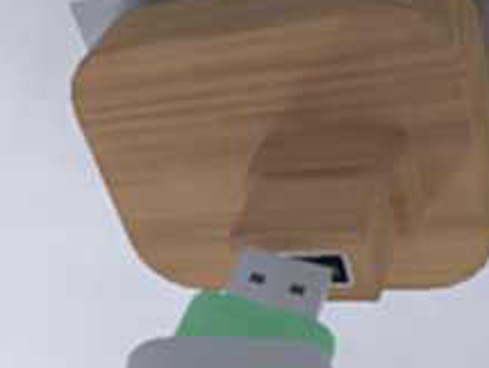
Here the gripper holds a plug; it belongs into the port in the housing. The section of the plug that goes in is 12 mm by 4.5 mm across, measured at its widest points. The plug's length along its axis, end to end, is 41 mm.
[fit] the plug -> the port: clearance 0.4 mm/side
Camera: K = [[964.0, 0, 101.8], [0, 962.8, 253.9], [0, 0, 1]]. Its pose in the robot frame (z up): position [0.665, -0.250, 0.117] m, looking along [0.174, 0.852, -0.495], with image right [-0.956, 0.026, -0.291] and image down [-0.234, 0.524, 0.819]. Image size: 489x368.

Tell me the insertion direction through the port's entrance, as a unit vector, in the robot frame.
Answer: [-0.12, 0.24, -0.96]

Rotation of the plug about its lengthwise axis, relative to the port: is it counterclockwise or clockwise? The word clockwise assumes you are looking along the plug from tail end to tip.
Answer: Clockwise

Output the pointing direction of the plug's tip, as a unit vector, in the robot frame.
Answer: [-0.12, 0.24, -0.96]

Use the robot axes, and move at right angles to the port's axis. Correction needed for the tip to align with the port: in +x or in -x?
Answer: -x

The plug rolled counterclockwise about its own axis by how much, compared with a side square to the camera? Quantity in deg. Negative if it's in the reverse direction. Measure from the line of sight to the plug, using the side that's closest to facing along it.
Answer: +10

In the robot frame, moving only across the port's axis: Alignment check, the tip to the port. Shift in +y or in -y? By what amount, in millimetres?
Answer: +y, 2.6 mm

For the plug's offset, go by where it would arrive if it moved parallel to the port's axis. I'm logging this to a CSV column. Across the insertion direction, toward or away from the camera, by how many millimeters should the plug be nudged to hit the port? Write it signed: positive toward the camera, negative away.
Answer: -2.5

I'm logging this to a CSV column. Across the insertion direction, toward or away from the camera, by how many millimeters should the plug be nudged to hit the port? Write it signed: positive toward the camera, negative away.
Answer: -2.5
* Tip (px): (287, 268)
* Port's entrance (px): (302, 269)
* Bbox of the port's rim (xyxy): [254, 254, 351, 284]
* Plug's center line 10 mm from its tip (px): (265, 318)
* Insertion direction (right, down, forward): [0.40, -0.63, 0.66]
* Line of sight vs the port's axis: 44°
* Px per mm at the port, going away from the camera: 5.2
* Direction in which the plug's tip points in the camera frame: [0.40, -0.63, 0.66]
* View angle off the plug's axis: 44°
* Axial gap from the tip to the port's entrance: 3.4 mm
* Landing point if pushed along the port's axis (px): (294, 252)
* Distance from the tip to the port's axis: 3.2 mm
